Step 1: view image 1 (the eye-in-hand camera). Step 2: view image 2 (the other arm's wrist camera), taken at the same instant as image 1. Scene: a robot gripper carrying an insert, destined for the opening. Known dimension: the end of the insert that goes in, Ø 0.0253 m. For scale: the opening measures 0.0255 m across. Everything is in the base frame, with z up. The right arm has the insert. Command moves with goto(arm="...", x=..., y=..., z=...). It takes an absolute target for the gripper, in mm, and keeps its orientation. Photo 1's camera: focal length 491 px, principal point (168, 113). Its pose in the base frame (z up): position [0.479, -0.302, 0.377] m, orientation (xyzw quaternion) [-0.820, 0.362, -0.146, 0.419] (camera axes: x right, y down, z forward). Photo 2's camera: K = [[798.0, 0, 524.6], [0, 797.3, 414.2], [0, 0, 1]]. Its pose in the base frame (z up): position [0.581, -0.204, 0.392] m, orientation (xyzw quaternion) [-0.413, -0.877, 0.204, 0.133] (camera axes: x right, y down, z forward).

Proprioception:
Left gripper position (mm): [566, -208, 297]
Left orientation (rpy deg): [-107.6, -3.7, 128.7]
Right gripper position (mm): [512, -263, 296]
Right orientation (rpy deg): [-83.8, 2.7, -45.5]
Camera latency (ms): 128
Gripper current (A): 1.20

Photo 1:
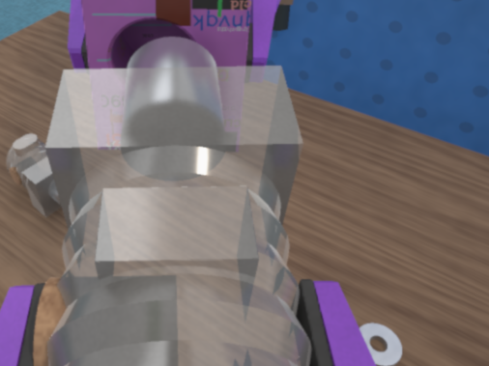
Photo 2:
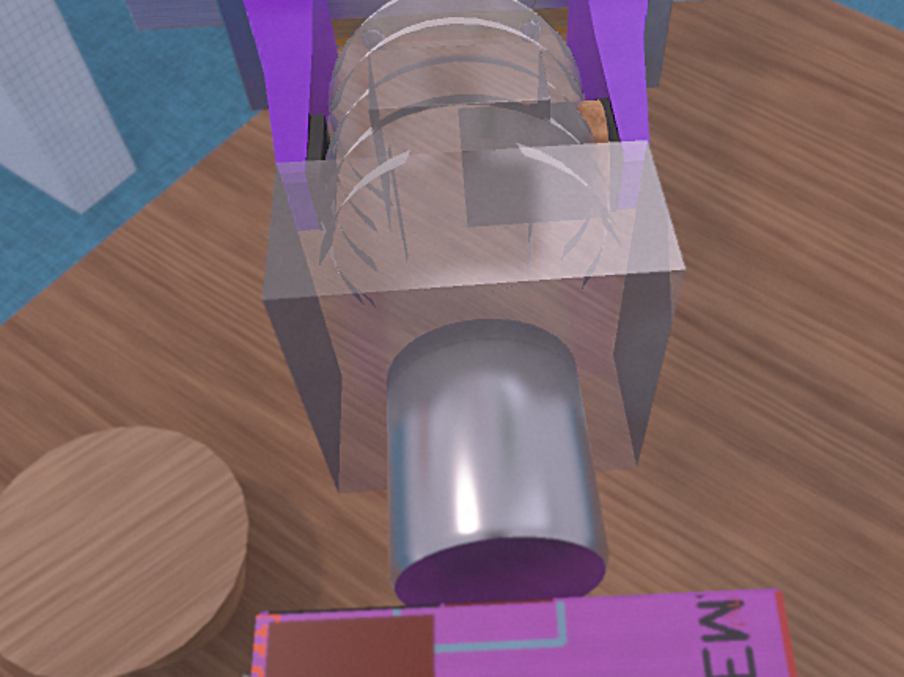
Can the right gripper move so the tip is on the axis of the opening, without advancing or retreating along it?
goto(arm="right", x=508, y=-259, z=296)
